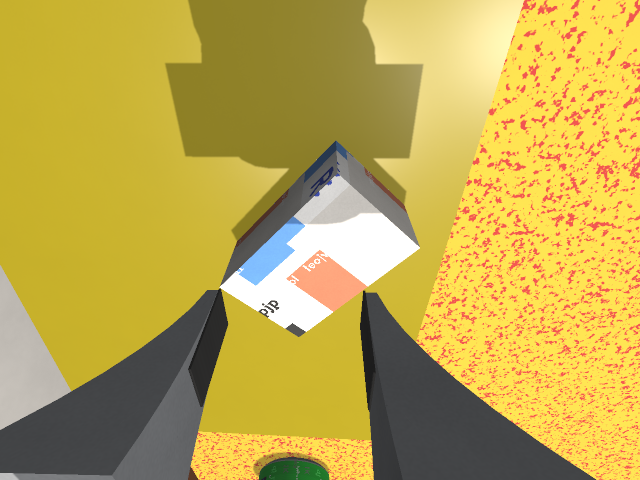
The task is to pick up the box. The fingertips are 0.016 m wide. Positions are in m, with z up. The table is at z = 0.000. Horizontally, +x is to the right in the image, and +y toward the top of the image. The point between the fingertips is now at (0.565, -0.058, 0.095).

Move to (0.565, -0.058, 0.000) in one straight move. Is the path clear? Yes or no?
No
